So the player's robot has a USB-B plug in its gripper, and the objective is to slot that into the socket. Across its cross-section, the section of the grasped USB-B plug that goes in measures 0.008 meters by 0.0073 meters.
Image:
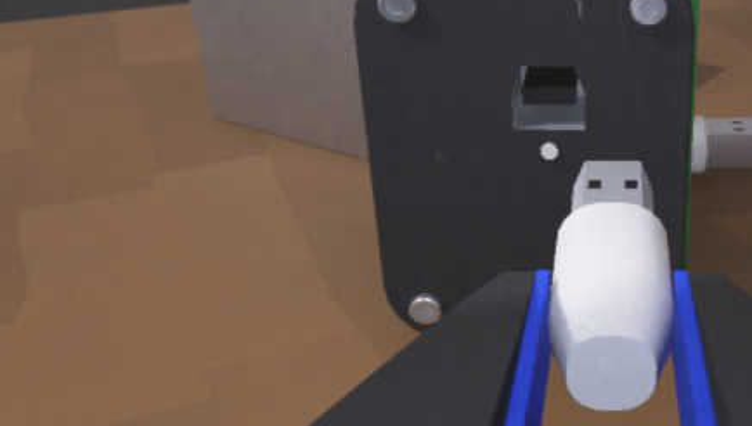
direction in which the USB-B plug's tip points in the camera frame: [-0.01, -0.46, 0.89]
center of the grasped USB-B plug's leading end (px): (612, 192)
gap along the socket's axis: 19.5 mm
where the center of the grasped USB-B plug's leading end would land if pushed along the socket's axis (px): (613, 121)
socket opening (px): (548, 98)

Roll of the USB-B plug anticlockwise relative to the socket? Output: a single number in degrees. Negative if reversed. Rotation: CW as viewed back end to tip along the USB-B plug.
0

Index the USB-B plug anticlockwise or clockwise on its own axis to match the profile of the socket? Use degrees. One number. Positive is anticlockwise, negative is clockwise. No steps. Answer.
0

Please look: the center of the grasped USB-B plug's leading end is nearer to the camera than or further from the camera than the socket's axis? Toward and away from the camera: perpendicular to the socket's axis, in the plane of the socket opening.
further

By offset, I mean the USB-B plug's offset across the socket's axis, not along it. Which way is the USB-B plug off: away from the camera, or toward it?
away
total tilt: 0°
